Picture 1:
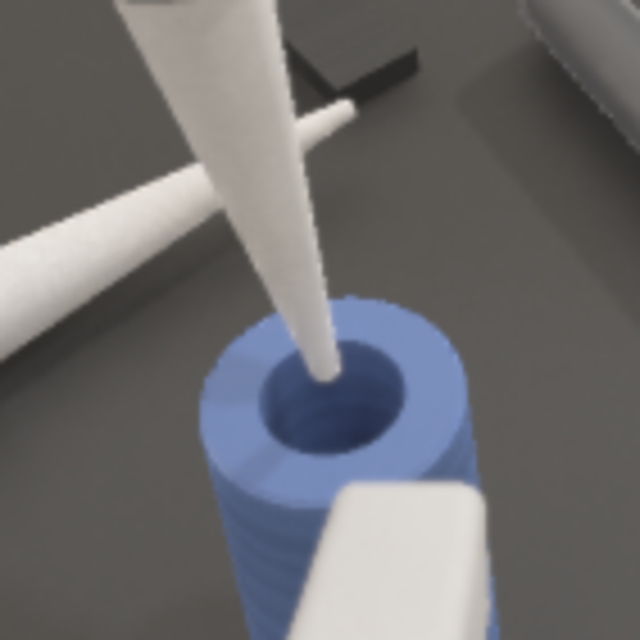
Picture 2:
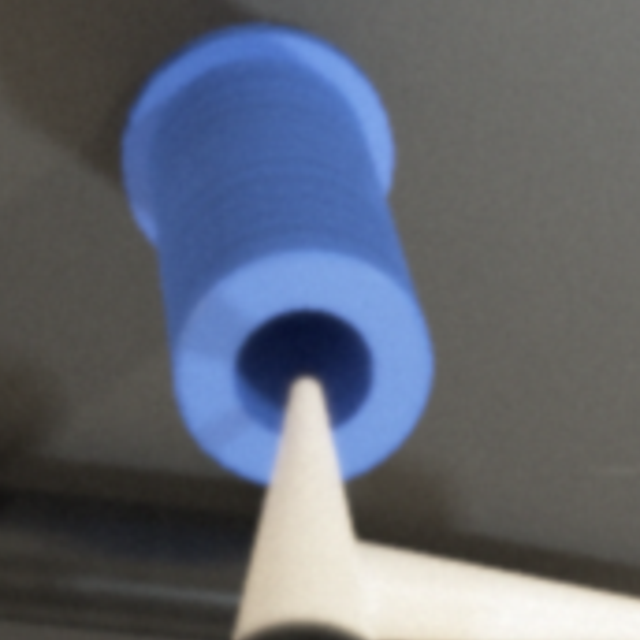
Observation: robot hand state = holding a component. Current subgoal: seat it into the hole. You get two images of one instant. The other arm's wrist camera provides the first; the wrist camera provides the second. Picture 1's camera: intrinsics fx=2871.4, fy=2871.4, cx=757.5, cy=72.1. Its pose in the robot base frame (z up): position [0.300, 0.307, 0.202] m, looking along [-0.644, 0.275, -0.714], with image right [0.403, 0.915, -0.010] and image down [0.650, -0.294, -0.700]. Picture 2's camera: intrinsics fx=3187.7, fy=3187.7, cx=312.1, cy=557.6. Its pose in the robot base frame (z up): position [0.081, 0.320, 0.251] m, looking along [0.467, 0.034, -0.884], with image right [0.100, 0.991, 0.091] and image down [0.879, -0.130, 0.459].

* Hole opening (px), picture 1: [332, 396]
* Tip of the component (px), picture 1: [325, 370]
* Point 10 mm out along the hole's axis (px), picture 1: [314, 303]
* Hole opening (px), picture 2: [303, 373]
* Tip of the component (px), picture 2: [306, 392]
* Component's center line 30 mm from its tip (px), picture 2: [304, 600]
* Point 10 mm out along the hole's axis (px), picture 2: [316, 433]
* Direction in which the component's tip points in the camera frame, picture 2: [0.00, -0.47, 0.88]
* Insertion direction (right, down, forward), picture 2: [-0.09, -0.46, 0.88]
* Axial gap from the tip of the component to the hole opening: 3.0 mm
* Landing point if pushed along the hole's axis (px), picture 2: [302, 374]
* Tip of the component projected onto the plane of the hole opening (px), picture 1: [331, 397]
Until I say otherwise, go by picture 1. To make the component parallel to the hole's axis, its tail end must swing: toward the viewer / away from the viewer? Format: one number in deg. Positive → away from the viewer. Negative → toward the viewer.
1
